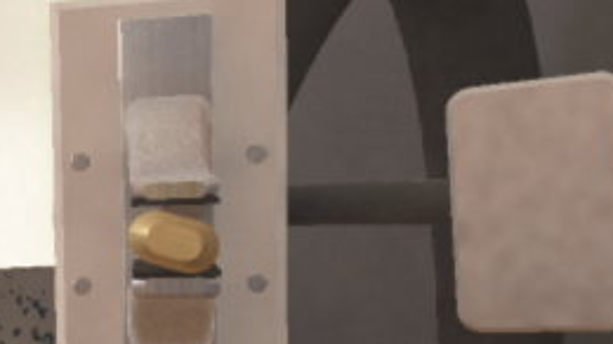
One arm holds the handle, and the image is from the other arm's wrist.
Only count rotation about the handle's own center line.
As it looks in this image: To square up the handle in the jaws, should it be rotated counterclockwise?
yes
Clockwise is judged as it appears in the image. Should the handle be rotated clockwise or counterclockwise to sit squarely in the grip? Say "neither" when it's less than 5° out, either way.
counterclockwise
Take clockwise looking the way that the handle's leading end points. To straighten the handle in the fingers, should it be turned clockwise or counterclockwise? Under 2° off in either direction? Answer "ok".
clockwise
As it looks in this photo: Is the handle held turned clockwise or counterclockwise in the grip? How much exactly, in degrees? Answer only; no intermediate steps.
clockwise, 17°
